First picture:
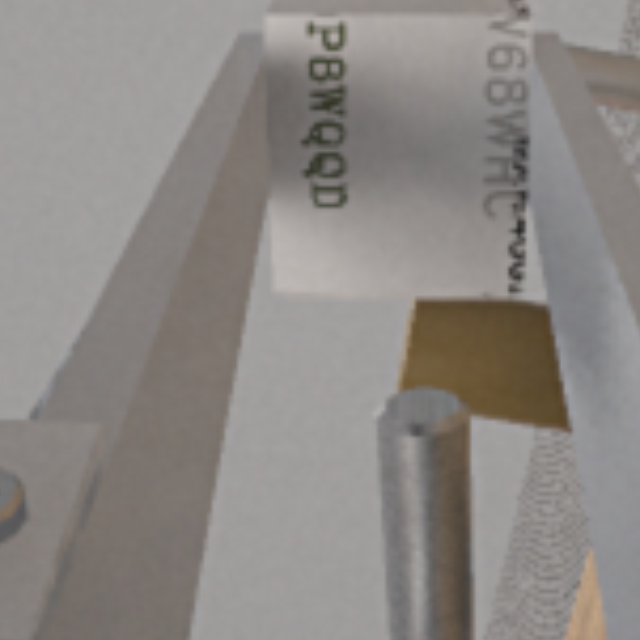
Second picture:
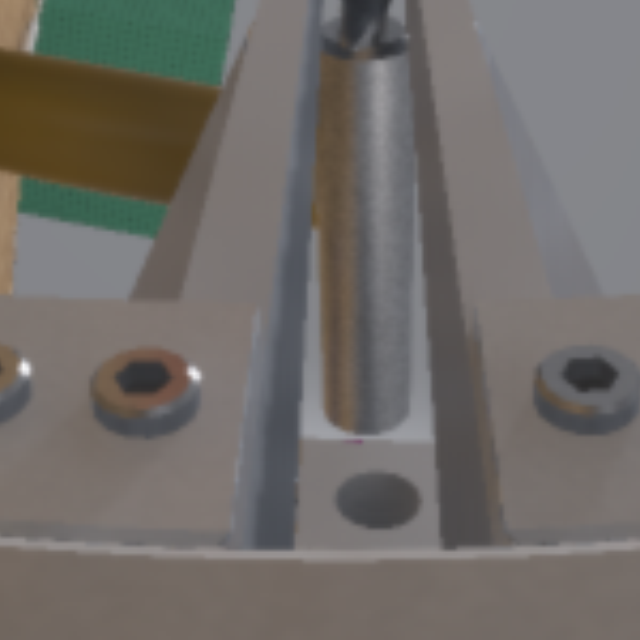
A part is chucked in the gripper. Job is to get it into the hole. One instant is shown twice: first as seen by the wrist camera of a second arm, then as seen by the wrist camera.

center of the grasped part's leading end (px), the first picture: (422, 405)
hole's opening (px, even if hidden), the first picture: (403, 264)
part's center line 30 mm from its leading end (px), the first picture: (429, 585)
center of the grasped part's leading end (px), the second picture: (366, 412)
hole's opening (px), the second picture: (378, 499)
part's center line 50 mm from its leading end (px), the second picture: (364, 112)
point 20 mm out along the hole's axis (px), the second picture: (384, 403)
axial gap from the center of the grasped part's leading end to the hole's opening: 19.8 mm
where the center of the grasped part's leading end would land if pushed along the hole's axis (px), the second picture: (361, 508)
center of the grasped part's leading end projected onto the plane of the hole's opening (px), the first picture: (423, 270)
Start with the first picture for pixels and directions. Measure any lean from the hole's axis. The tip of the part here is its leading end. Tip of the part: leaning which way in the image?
Left
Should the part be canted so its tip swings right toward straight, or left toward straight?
Right
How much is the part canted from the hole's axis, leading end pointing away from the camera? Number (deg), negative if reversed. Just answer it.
2
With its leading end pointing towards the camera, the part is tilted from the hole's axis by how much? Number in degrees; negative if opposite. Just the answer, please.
-2
